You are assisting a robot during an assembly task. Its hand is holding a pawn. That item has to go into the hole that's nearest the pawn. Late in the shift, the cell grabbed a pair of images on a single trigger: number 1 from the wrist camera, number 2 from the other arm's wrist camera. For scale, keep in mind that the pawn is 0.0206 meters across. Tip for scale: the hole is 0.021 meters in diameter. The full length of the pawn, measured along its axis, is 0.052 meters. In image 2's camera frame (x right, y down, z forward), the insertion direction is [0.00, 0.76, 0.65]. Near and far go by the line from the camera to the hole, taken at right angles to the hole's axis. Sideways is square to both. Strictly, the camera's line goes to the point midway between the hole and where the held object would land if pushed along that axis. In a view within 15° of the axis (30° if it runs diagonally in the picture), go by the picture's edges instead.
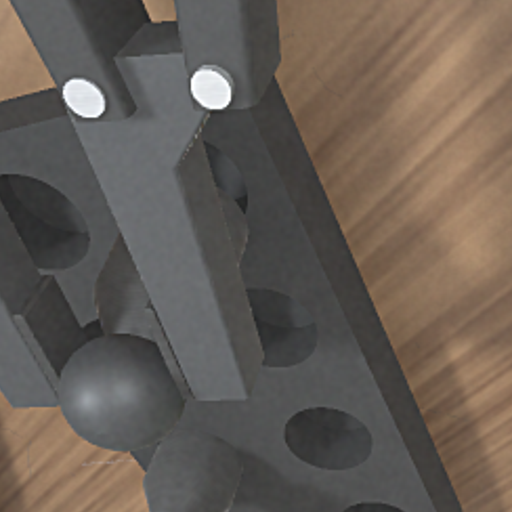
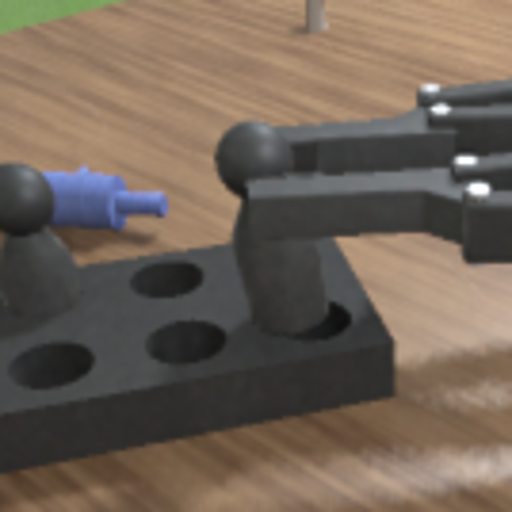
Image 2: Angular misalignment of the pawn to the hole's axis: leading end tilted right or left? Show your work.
Leading end at [290, 315]
50 mm back along its center line: [247, 132]
If it were straight, that would be at [274, 129]
The difference has a component of 27.6 px left
At about 4.32 px/mm, that's 27.6 / 4.32 = 6.4 mm
Its tail end leans asin(6.4 / 50) = 7° that way, so its leading end points right
Final answer: Right
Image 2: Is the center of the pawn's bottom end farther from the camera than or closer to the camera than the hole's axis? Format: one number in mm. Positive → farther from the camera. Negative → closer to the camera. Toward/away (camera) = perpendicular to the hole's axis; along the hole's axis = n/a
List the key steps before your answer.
Image 2: leading end at [290, 315], hole at [312, 319]
Image 1: leading end at [193, 219], hole at [190, 187]
Let g be the gap along the axis, d the offset away from image 2's camera, and s the offset to the right in image 2
s ≈ -5.6 mm
In image 2 it looks 1.6 mm out along the axis: 0.85 g + 0.53 d + 0.01 s = 1.6
In image 1 it looks 3.1 mm across the axis (right is positive): -0.76 d - 0.65 s = 3.1
Solving: g = 1.5 mm, d = 0.7 mm
Final answer: 0.7
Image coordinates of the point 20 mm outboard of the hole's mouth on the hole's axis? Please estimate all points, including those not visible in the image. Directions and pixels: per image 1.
[155, 247]
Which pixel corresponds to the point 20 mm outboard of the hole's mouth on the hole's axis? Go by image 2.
[307, 251]
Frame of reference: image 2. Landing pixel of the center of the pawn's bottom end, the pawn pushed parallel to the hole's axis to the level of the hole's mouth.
[291, 319]
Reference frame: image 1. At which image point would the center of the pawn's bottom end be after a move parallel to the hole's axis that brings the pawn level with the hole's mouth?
[195, 215]
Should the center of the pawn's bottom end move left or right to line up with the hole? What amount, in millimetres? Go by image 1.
Left, 3.0 mm
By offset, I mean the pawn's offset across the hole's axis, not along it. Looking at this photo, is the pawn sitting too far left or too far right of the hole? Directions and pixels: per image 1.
It's sitting too far right.
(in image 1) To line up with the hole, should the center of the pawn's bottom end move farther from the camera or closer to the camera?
Closer
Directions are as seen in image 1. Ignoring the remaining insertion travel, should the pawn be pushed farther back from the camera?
No.
